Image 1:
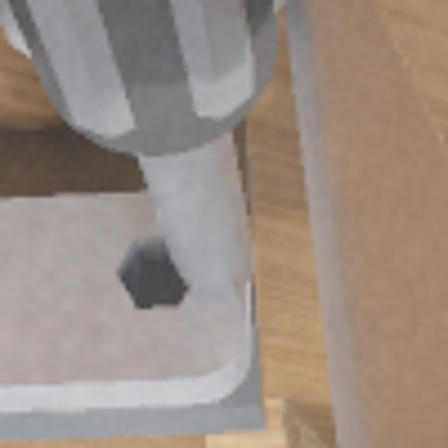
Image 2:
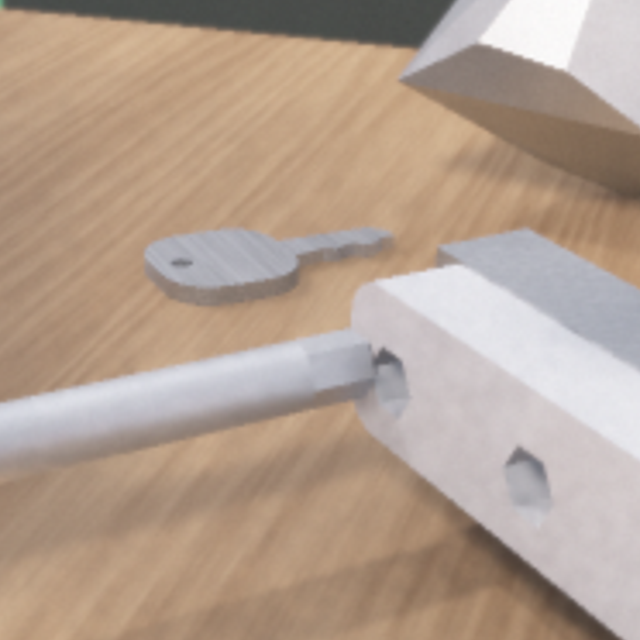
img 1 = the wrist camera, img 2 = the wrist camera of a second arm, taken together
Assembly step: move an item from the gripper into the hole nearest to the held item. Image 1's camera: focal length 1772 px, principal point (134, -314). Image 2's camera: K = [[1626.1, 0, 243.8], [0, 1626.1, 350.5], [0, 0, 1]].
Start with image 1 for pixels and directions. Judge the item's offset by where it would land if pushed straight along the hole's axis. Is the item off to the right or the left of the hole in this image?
The right
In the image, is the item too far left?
No
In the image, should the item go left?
Yes
